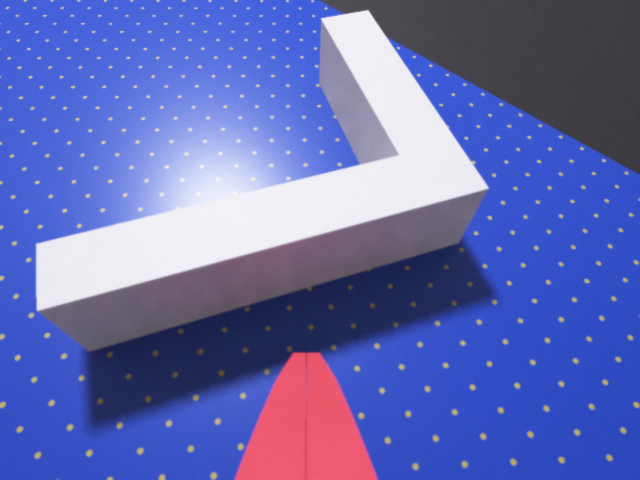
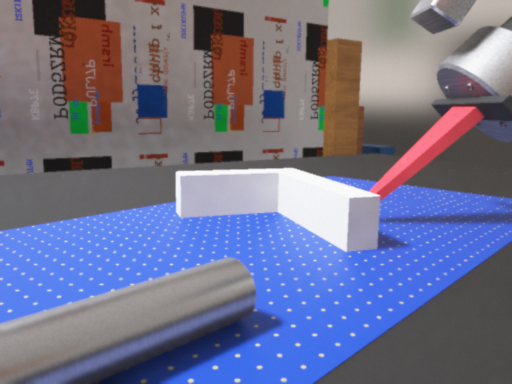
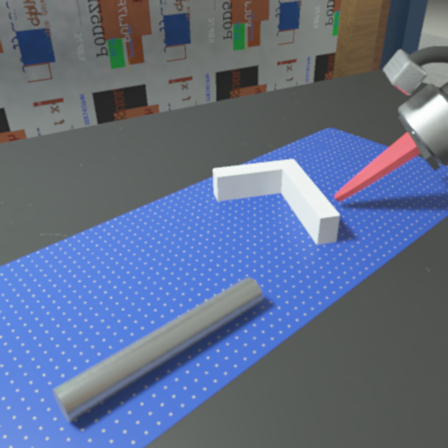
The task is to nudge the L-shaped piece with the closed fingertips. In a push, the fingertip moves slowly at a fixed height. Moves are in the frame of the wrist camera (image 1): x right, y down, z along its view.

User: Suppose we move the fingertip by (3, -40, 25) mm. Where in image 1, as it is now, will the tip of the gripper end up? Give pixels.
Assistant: (318, 220)

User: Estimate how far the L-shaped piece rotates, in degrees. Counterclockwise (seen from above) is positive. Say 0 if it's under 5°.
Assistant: 0

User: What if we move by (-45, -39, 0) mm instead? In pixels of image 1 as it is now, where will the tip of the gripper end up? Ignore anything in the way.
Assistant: (141, 220)
